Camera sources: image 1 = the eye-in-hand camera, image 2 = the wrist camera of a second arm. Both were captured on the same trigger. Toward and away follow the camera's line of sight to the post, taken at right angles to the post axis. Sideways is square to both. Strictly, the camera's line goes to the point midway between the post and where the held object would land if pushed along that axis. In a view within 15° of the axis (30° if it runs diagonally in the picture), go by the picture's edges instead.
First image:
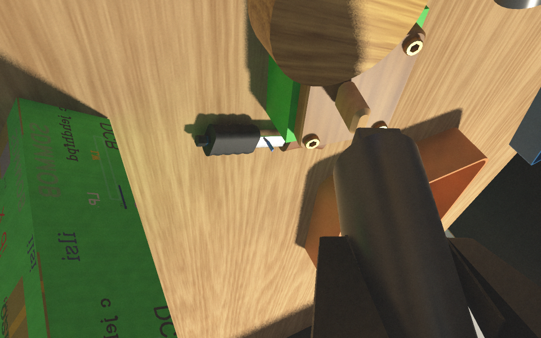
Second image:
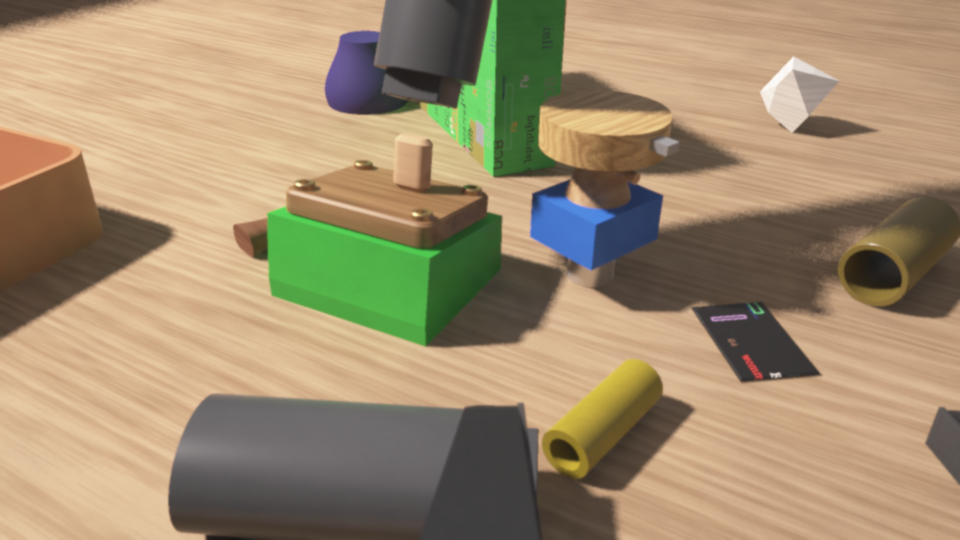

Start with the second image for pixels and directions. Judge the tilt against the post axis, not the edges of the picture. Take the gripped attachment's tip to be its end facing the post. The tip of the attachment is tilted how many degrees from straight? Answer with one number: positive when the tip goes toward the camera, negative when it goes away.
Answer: +13°
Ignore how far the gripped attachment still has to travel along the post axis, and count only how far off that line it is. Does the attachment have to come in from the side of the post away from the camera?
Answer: Yes
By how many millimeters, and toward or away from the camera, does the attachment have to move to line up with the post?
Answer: 1.4 mm toward the camera.
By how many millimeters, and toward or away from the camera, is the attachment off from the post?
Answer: 1.4 mm away from the camera.
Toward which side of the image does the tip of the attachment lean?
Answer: Left
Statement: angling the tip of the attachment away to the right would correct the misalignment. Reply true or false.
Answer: true
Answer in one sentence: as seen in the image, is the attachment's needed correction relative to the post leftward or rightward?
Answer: Its needed correction is leftward.
